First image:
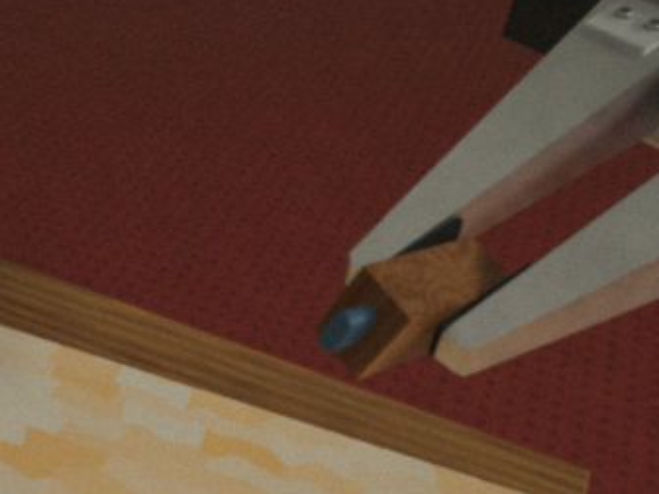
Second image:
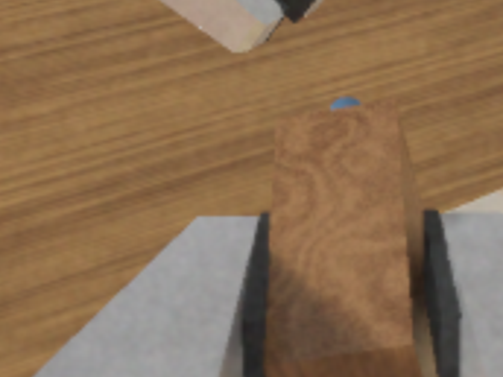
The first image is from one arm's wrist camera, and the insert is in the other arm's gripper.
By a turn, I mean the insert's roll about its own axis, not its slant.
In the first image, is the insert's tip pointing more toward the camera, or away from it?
toward
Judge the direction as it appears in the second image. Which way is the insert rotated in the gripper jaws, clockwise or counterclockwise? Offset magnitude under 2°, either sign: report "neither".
counterclockwise
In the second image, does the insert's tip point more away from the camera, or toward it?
away
